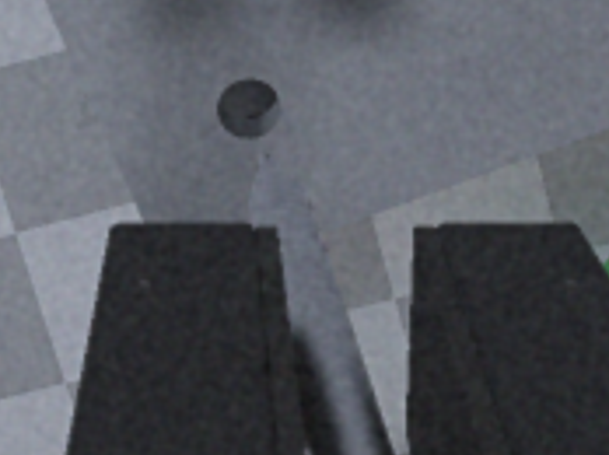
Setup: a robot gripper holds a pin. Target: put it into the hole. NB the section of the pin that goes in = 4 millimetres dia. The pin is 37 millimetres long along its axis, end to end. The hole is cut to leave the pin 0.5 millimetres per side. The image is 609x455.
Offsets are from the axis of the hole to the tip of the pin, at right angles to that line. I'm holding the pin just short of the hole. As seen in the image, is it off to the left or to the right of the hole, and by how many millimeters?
To the right, 1 mm

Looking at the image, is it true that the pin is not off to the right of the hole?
No

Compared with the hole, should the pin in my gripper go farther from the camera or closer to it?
It should go farther from the camera.

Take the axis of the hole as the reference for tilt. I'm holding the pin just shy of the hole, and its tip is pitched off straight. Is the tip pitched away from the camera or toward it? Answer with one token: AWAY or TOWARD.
TOWARD

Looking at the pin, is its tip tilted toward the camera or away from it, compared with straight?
toward

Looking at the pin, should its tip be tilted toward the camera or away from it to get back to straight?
away

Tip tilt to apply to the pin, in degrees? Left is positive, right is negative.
-4.8°

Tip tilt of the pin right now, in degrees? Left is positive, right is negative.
+4.8°
